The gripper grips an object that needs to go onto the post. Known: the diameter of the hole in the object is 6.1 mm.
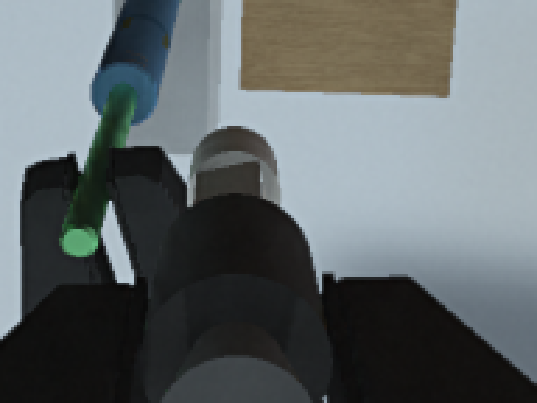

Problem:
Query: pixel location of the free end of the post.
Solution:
(78, 242)

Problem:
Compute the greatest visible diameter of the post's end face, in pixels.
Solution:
30

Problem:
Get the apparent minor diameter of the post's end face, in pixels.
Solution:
26

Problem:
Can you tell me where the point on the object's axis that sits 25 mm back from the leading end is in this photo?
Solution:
(234, 221)

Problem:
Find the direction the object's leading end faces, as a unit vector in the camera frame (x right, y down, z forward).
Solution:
[-0.01, -0.33, 0.94]

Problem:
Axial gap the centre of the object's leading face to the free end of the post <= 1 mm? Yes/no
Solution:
Yes

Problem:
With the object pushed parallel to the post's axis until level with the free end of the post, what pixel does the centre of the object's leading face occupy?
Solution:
(234, 165)

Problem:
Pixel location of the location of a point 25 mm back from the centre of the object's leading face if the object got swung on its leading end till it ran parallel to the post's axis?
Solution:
(230, 247)

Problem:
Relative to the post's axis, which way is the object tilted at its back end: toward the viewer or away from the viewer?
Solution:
Toward

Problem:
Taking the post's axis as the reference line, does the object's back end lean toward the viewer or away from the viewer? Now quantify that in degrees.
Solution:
8° toward

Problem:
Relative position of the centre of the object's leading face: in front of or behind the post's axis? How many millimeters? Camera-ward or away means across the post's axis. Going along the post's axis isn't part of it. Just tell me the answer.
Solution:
16.5 mm in front
